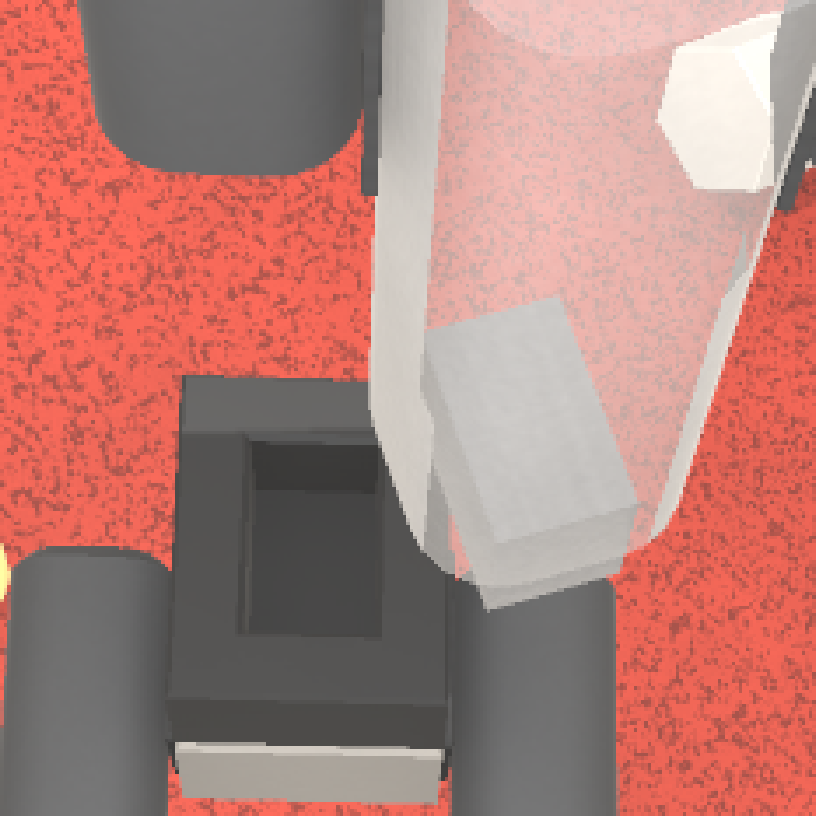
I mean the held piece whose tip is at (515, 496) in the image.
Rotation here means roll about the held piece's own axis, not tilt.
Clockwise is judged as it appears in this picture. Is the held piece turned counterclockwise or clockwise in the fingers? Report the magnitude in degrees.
Counterclockwise, 19°
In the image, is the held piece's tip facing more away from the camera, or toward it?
Away
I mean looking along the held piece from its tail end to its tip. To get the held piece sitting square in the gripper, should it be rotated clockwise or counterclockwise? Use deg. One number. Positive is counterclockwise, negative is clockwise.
-19
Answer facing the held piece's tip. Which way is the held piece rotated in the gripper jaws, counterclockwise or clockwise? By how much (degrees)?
Clockwise, 19°
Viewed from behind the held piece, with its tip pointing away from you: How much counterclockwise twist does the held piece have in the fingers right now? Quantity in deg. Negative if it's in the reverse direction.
19
